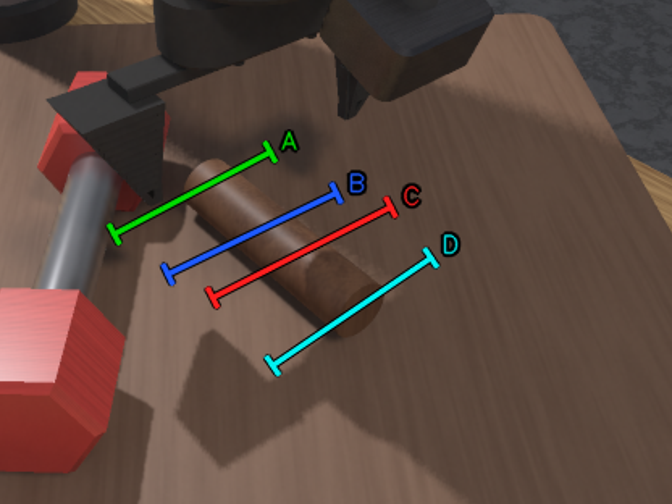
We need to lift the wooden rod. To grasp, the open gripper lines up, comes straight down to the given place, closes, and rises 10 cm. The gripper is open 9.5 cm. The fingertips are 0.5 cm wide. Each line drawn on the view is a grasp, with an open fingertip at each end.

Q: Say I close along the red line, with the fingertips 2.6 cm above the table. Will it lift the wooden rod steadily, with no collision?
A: No.
